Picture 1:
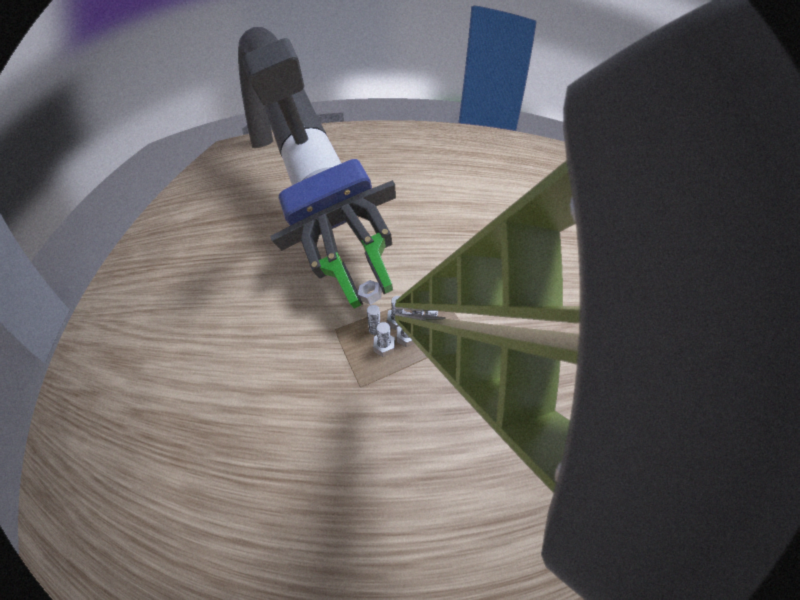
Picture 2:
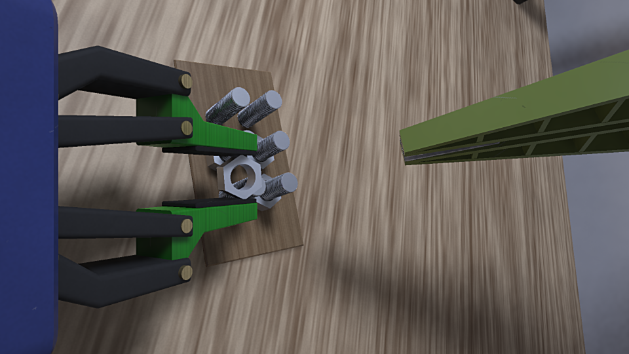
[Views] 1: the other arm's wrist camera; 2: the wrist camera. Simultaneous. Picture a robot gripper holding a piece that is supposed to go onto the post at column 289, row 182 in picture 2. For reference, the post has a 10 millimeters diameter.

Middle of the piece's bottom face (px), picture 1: [371, 295]
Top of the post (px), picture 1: [383, 327]
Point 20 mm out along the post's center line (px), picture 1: [382, 310]
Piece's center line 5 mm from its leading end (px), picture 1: [369, 291]
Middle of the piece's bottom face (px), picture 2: [235, 177]
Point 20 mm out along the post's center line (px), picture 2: [316, 172]
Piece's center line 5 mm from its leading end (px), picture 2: [239, 177]
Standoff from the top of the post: 2.2 mm
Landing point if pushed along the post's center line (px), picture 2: [233, 178]
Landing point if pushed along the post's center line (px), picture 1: [372, 297]
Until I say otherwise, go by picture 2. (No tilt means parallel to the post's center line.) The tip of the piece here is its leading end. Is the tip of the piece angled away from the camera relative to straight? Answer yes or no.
yes
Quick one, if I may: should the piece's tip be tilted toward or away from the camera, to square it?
Toward
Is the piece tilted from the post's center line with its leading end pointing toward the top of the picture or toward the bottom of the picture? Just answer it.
Up
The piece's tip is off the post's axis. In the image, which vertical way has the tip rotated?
Up
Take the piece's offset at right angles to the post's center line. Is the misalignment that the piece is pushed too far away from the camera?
No
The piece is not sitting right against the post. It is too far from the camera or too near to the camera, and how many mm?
Too near to the camera, by 27.3 mm.
